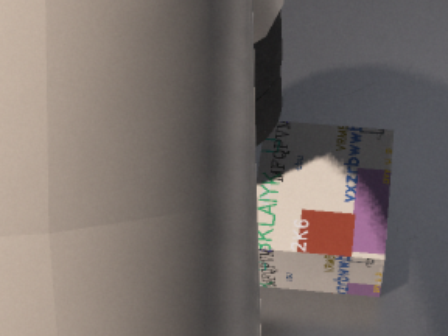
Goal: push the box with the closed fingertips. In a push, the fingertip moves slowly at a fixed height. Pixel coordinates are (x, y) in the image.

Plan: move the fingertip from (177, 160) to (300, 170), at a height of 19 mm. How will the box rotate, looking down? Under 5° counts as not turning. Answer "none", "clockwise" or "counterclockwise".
clockwise
